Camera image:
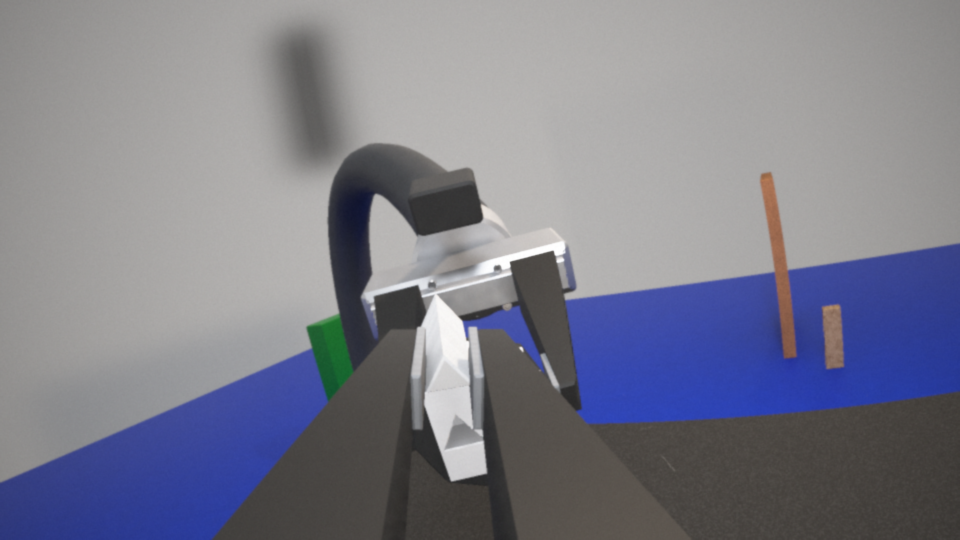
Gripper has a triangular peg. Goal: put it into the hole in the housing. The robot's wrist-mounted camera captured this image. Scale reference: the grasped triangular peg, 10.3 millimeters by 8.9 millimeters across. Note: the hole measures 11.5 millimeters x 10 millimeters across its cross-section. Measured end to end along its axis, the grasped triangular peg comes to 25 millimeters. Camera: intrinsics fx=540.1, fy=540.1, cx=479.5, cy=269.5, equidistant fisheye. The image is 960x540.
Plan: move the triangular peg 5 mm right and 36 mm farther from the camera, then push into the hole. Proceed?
No. Swing the triangular peg's back end 5° left and 12° closer to the camera, pivoting on its tip. Roll it 6° counterclockwise, as seen from its back end. Then make that move, and slide it straight in.
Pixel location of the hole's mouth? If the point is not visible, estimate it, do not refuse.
(462, 436)
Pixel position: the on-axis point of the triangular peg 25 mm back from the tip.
(448, 377)
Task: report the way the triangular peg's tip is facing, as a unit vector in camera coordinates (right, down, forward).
[-0.14, -0.45, 0.88]
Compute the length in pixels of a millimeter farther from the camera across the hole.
3.1
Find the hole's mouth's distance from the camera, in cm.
14.9 cm
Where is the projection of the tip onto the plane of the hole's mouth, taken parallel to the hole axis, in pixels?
(439, 310)
